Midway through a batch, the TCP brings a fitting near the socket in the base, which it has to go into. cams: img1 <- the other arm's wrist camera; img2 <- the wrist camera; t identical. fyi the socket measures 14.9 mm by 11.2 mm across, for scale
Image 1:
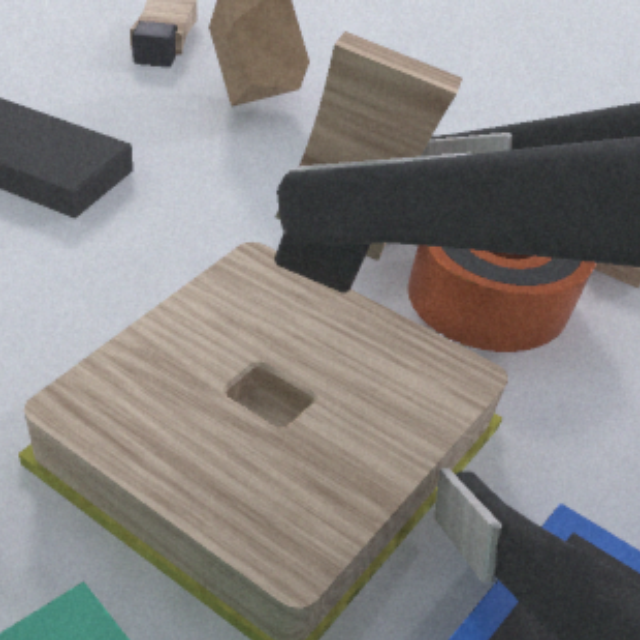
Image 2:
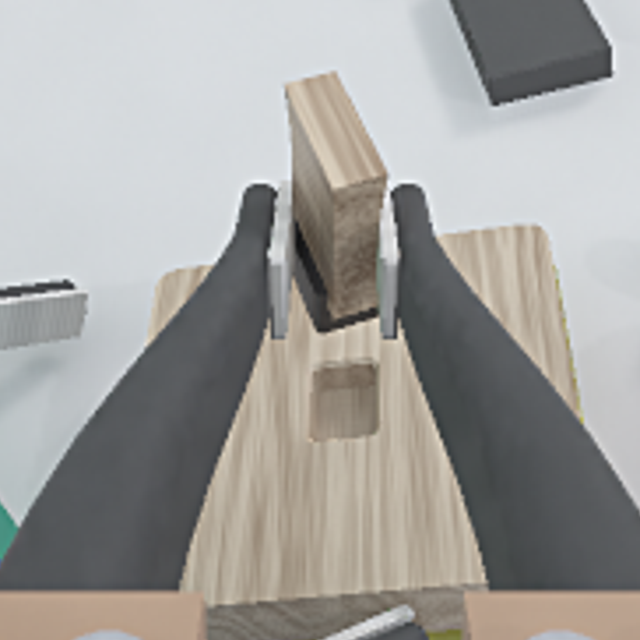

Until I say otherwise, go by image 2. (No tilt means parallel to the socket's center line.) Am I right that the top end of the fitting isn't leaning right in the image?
No

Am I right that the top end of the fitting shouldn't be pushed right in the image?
Yes

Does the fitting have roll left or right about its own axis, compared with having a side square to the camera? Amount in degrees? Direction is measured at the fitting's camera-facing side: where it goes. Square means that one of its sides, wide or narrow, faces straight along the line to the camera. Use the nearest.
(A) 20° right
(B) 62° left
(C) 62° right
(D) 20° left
A

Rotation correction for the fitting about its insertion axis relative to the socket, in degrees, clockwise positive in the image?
+20

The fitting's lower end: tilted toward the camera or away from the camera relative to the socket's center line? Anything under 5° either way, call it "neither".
Away

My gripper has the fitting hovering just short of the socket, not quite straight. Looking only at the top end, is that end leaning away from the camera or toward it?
Toward the camera.

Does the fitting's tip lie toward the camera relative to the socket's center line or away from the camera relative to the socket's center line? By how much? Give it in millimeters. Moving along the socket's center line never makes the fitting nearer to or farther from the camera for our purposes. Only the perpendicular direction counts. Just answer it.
Toward, 4.4 mm

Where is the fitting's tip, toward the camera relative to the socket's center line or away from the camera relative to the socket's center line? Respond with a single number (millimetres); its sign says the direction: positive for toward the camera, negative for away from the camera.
+4.4

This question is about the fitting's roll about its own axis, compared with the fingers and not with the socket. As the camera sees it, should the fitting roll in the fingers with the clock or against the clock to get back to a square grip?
with the clock

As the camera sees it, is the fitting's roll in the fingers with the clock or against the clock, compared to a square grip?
against the clock
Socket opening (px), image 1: x=269, y=393
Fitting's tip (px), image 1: x=316, y=265
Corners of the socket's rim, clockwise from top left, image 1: x=223, y=391, x=257, y=361, x=316, y=396, x=282, y=428
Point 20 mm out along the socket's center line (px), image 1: x=278, y=315
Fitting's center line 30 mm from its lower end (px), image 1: x=387, y=91
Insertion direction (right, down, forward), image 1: [-0.01, 0.61, 0.79]
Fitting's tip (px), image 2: x=334, y=289
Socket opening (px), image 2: x=342, y=398
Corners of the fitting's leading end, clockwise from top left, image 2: x=288, y=264, x=349, y=246, x=381, y=316, x=318, y=335
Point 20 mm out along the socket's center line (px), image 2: x=317, y=320
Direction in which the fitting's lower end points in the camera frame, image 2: [0.00, 0.63, 0.77]
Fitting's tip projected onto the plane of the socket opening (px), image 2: x=370, y=412
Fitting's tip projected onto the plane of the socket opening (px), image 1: x=297, y=389
